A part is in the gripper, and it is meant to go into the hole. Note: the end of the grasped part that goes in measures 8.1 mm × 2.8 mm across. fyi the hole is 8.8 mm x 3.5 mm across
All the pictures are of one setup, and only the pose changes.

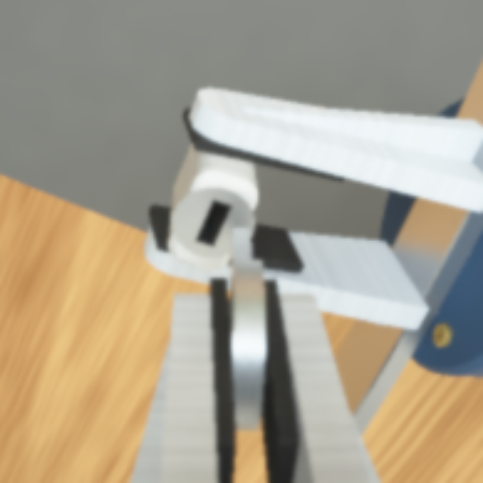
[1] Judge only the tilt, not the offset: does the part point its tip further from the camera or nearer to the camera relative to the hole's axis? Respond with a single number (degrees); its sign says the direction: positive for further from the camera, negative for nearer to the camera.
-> +5
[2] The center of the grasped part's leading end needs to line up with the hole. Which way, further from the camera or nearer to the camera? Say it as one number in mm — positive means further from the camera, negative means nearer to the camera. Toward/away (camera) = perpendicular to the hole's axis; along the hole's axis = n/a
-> -2.2
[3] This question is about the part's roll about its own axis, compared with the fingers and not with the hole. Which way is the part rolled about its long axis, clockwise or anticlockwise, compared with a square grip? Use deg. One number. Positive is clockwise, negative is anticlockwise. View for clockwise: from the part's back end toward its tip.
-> 0
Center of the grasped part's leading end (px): (239, 242)
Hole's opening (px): (213, 223)

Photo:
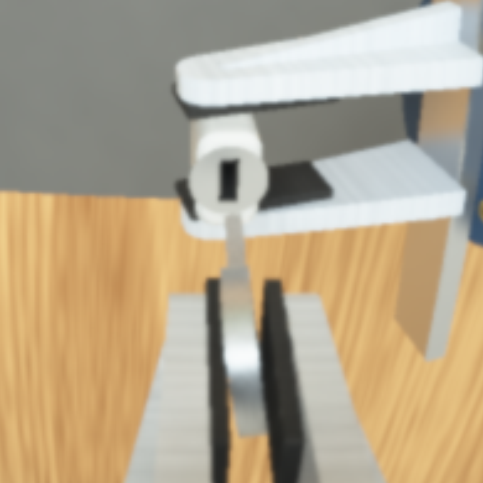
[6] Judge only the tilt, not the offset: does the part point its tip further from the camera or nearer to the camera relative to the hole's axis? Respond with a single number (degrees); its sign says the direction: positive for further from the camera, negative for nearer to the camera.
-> -1
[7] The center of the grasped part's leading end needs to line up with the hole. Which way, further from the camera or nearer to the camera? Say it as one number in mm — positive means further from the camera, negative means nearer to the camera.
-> -1.9
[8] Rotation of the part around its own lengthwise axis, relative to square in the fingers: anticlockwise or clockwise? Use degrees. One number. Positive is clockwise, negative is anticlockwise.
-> -9
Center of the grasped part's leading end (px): (234, 224)
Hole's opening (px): (228, 180)

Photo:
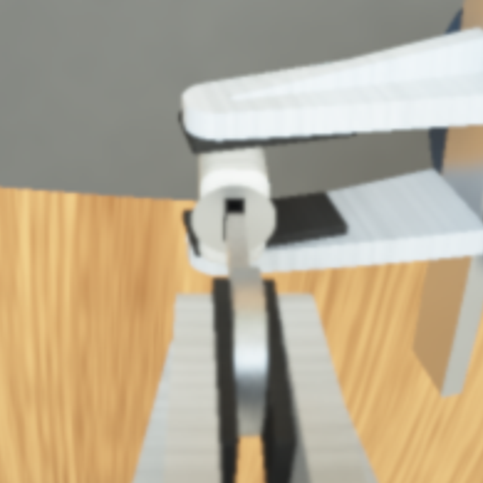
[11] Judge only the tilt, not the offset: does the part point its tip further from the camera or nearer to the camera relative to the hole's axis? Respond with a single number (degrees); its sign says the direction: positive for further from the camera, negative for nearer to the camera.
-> 0
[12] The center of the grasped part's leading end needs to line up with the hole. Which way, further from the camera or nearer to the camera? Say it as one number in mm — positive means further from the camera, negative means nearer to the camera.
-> 0.0
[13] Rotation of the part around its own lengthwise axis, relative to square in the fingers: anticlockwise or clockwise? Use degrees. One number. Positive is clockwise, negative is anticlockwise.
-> 0
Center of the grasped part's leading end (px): (234, 224)
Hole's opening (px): (233, 220)
